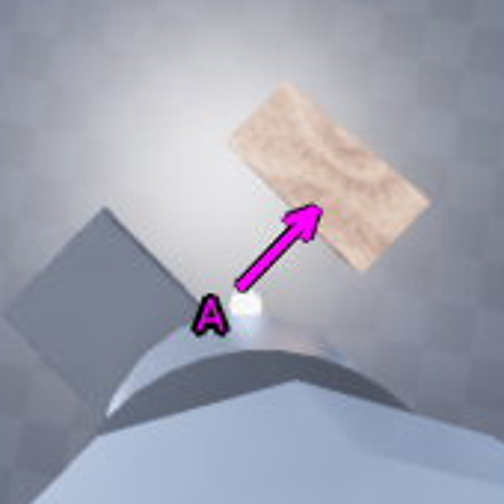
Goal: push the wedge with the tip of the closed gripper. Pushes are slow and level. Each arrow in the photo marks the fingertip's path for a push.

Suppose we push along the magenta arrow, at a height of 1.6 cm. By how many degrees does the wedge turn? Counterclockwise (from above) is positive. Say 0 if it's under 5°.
0
